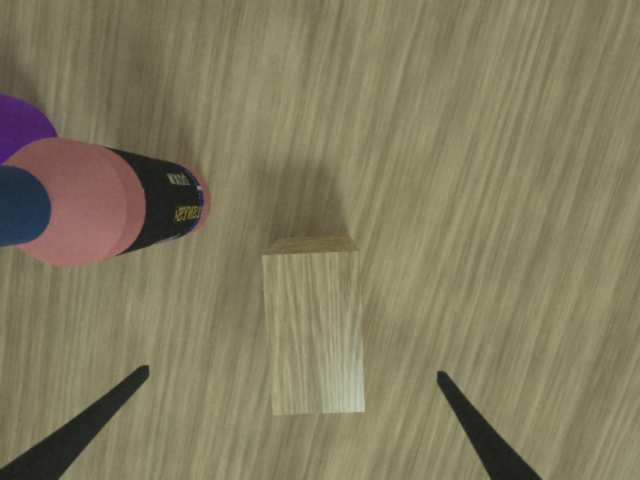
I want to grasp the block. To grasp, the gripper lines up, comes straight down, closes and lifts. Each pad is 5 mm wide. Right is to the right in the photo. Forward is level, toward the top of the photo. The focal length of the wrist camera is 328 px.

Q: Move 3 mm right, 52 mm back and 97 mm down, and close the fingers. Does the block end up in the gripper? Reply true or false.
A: true
